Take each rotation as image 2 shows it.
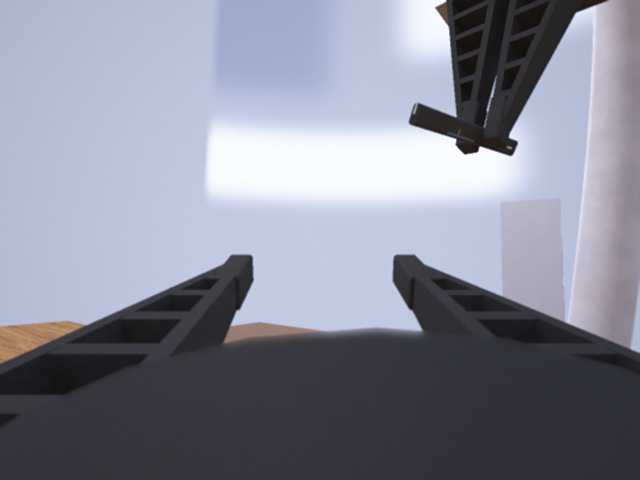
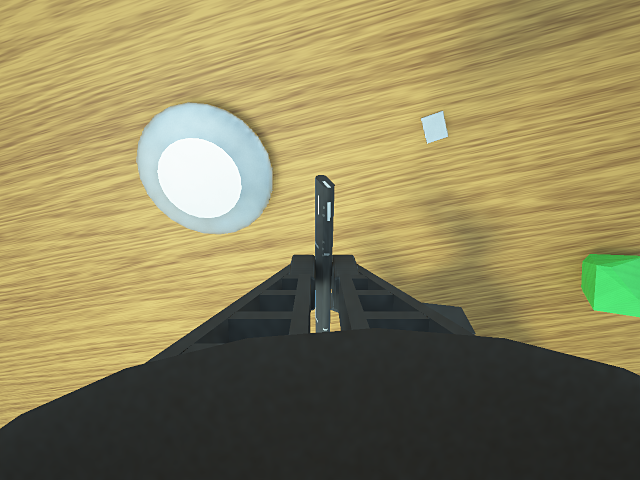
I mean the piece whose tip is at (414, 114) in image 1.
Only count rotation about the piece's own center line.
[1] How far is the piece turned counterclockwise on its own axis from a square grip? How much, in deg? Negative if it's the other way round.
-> 22
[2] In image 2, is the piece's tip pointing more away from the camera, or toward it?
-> away
